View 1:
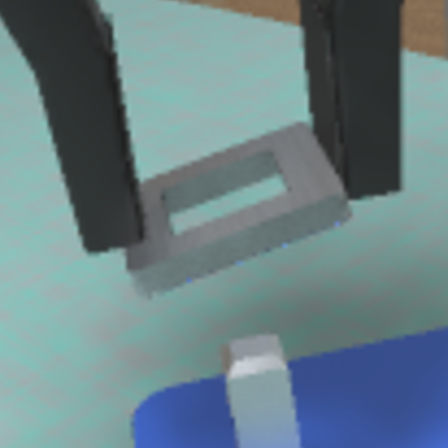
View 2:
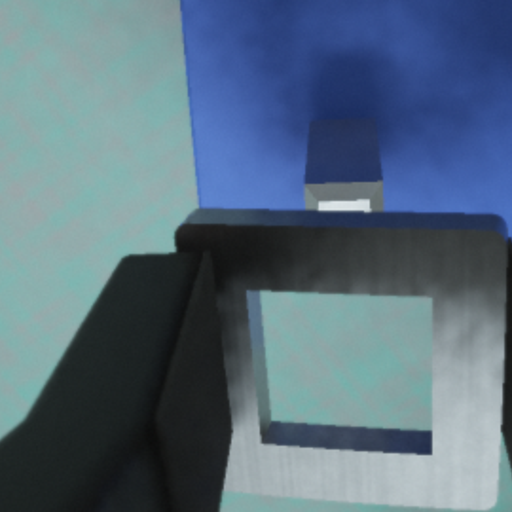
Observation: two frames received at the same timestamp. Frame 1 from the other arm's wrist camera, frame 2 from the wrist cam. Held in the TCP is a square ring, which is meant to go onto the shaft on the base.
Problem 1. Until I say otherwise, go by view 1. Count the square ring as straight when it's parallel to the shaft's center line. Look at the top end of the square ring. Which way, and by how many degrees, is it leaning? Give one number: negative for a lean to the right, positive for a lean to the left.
+11°
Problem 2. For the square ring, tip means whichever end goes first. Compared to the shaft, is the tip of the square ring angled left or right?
Right.
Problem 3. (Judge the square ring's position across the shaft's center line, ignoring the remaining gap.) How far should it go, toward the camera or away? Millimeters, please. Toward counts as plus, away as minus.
-3.9 mm
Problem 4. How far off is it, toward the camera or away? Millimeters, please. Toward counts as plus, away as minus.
+3.9 mm
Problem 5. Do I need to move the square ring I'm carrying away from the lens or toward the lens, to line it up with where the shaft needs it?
I need to move it away from the lens.
